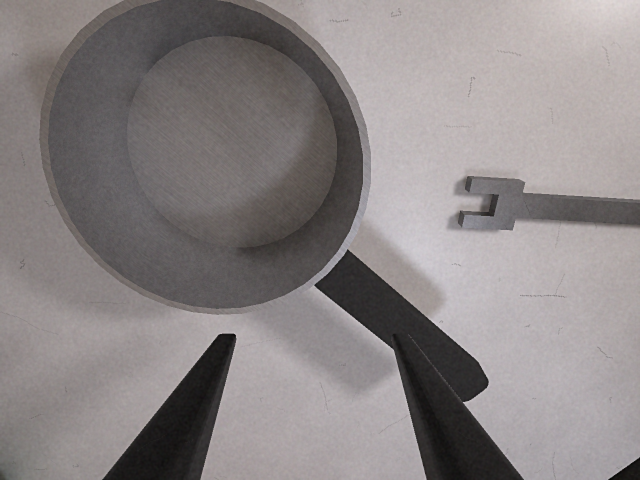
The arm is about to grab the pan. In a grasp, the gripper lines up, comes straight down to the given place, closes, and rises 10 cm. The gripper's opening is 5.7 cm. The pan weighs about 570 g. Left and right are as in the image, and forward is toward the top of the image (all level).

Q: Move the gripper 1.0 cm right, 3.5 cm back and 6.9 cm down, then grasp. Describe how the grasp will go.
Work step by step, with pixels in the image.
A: Open fingertips: (281, 315) and (383, 315)
Their height above the table: 4.2 cm
Way in: a finger hits the pan at (395, 328).
Answer: A finger hits the pan on the way in.

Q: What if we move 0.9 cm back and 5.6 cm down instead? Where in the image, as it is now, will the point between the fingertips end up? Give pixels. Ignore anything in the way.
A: (314, 284)

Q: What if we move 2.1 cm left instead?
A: (255, 338)

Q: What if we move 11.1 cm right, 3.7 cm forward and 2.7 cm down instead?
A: (592, 217)

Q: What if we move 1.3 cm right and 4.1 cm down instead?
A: (341, 283)
